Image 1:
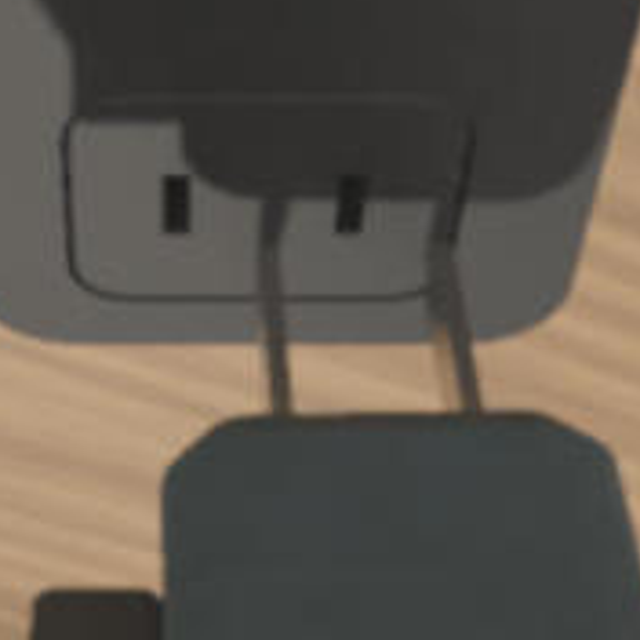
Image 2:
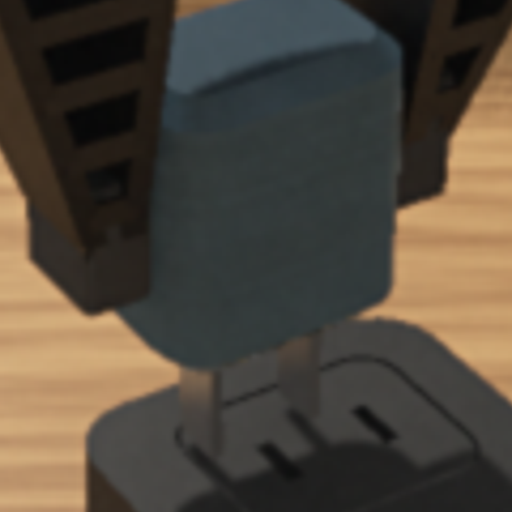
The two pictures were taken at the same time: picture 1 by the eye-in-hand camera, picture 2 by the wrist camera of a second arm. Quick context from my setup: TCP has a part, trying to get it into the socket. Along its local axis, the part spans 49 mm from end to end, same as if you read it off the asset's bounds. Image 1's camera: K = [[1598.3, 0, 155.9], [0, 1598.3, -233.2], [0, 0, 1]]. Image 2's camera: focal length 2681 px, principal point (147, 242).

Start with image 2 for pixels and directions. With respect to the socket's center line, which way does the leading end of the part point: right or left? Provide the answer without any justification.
right
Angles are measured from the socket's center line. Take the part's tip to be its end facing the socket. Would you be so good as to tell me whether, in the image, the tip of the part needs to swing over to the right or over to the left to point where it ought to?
It needs to swing 2° over to the left.
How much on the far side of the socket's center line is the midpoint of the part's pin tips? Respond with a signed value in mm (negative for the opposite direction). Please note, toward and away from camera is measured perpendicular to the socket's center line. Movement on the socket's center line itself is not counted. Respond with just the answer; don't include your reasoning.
1
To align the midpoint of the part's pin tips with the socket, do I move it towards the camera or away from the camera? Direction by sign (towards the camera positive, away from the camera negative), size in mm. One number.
1
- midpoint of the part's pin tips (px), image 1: (351, 266)
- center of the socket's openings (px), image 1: (263, 204)
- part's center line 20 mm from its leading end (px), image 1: (387, 535)
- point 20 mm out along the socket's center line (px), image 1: (280, 465)
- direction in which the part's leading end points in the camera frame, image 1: [-0.02, -0.62, 0.78]
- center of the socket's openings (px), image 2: (327, 442)
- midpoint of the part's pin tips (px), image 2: (250, 425)
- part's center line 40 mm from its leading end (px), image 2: (250, 115)
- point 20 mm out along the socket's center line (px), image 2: (336, 295)
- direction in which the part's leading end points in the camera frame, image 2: [0.02, 0.83, 0.56]
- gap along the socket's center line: 1 mm
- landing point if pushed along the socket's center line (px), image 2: (250, 435)
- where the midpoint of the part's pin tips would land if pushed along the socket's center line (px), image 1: (349, 250)
